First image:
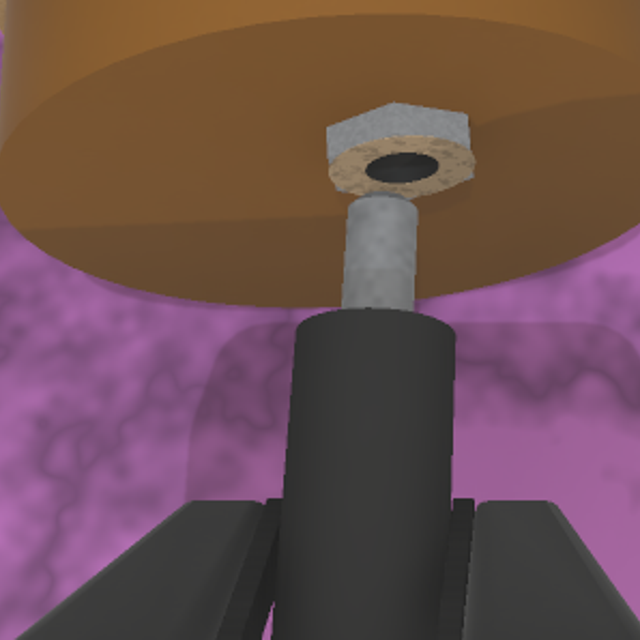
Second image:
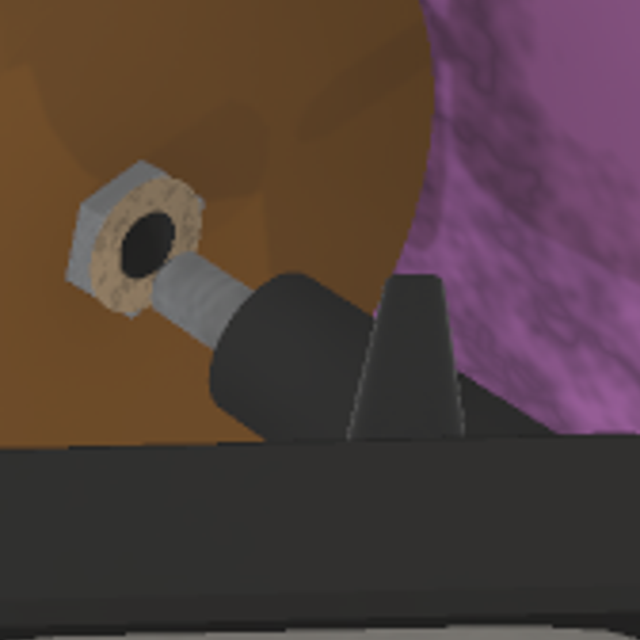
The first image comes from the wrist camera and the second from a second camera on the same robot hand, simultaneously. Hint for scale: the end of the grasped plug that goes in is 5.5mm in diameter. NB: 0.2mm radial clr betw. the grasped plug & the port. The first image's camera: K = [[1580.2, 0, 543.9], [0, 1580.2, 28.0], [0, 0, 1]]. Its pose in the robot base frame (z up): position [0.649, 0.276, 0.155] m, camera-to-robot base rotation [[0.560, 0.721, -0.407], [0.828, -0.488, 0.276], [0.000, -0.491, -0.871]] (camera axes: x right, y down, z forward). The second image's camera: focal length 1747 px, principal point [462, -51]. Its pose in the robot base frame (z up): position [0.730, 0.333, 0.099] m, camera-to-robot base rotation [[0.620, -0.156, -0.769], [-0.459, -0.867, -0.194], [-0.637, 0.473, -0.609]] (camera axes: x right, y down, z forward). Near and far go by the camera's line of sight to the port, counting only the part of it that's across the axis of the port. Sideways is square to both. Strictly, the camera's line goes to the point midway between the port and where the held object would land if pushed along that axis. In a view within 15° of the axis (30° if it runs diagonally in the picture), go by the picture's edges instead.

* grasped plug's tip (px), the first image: [383, 200]
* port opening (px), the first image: [402, 168]
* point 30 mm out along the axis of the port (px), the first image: [428, 550]
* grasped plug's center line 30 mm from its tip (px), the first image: [361, 597]
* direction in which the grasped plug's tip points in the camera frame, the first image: [0.00, -0.87, 0.49]
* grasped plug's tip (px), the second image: [169, 277]
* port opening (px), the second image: [147, 245]
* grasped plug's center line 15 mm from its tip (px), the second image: [302, 366]
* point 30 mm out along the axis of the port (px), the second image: [419, 397]
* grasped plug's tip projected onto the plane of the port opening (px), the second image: [146, 264]
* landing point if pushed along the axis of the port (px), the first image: [381, 167]
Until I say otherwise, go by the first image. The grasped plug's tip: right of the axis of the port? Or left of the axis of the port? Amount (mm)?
left, 1.7 mm
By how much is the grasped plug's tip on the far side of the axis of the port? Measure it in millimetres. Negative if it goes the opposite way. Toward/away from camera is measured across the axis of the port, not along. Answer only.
-0.5
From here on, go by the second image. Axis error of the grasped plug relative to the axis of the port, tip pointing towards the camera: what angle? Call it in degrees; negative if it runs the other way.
5
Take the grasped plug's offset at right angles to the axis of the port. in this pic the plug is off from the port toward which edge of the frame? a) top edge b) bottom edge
b
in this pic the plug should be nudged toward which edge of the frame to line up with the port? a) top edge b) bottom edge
a
